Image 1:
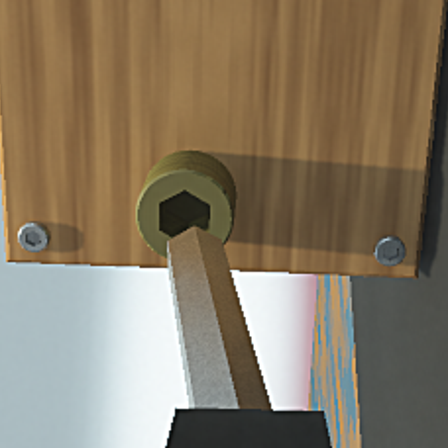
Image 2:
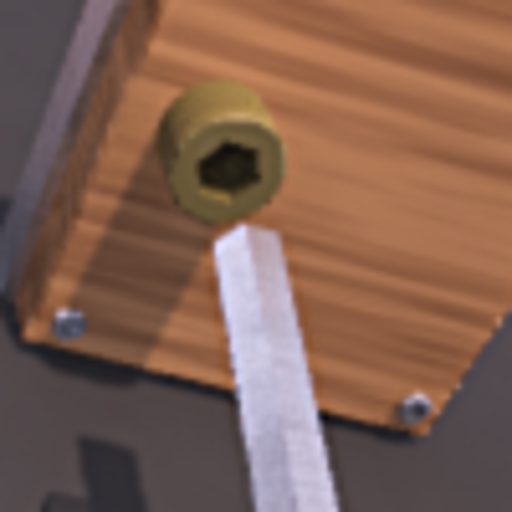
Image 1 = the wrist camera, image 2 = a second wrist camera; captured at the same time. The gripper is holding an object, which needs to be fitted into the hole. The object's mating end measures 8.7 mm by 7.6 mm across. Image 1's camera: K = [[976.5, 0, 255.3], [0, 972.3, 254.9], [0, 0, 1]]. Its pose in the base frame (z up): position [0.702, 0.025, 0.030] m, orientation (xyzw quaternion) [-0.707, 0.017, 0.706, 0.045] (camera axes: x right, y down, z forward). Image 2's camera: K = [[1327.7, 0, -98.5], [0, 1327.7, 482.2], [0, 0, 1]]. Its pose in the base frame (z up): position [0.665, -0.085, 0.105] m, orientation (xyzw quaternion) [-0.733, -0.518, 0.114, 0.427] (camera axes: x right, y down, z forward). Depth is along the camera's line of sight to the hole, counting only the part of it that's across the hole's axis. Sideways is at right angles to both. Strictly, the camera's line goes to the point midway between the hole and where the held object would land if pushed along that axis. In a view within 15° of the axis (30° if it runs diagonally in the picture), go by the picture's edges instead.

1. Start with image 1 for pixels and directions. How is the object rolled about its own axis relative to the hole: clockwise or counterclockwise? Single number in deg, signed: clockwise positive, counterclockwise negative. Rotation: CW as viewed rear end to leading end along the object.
-1
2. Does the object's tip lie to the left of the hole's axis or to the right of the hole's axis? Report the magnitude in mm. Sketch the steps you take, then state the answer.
Leading end at (194, 253), hole at (184, 217)
Gap along the axis ≈ 15.6 mm
Pushed straight in, it lands at (201, 216)
Its miss has a component of 16.5 px right
Scale that way ≈ 6.44 px/mm
Offset = 16.5 / 6.44 = 2.6 mm
Answer: Right, 2.6 mm
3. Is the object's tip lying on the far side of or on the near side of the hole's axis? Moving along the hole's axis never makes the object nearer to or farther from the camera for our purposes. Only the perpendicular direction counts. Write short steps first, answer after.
Image 1: leading end at (194, 253), hole at (184, 217)
Image 2: leading end at (246, 249), hole at (228, 172)
Let g be the gap along the axis, d the offset away from image 1's camera, and s the offset to the right in image 1
s ≈ 2.6 mm
In image 1 it looks 4.5 mm out along the axis: 0.34 g + 0.94 d - 0.02 s = 4.5
In image 2 it looks 9.5 mm out along the axis: 0.49 g - 0.72 d + 0.48 s = 9.5
Solving: g = 15.6 mm, d = -0.8 mm
Answer: Near side
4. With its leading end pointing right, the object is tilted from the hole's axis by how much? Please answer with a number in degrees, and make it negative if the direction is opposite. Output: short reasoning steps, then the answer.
Leading end at (194, 253)
30 mm back along its center line: (217, 355)
If it were straight, that would be at (174, 350)
The difference has a component of 43.1 px right
At about 8.9 px/mm, that's 43.1 / 8.9 = 4.8 mm
Its rear end leans asin(4.8 / 30) = 9° that way, so its leading end points left
Answer: -9
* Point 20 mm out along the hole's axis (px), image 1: (172, 266)
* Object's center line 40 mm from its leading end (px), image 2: (292, 492)
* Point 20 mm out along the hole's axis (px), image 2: (261, 248)
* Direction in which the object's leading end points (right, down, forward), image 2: [0.06, -0.74, 0.67]
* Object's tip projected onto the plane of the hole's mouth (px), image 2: (222, 190)
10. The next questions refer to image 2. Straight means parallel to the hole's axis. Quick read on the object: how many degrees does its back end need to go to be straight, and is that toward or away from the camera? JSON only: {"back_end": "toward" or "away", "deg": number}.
{"back_end": "toward", "deg": 6}
